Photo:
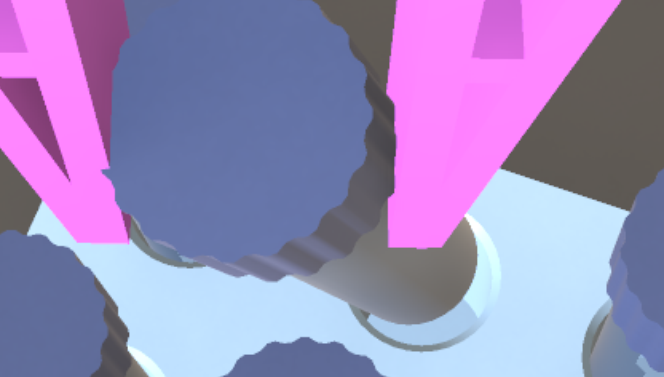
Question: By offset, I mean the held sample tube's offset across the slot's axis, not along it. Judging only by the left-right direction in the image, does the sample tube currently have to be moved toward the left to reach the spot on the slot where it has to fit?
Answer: No
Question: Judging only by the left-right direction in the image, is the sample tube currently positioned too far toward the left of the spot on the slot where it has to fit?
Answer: Yes
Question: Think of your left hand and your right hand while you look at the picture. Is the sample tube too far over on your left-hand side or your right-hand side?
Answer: It's too far over on the left-hand side.
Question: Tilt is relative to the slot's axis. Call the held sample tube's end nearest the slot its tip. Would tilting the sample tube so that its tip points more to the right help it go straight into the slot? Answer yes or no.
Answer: no
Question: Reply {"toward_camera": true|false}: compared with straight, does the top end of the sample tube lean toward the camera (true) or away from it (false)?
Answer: {"toward_camera": true}
